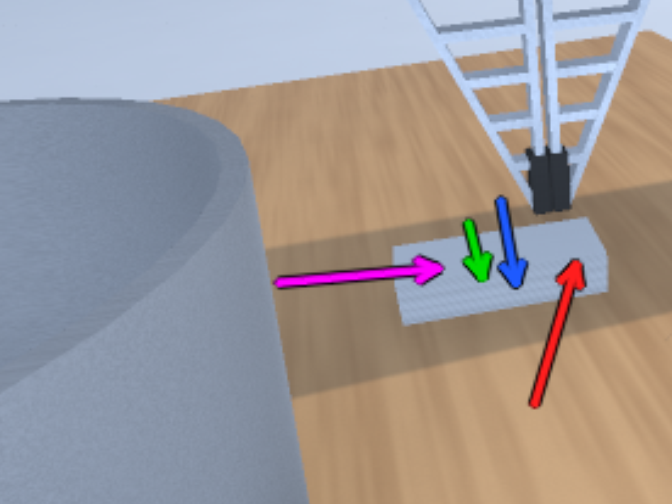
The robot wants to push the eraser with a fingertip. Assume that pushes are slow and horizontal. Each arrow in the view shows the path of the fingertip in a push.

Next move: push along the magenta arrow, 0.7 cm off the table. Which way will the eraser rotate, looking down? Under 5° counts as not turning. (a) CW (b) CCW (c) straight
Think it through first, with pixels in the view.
The push goes from [279, 282] to [437, 268].
In the view, it goes mostly right.
The center of mass is at [499, 268]. Projected to the push's height, it's at [498, 263].
The push's line passes through the center of mass.
Pushing right, through the center of mass, slides it with almost no turn.
Answer: c
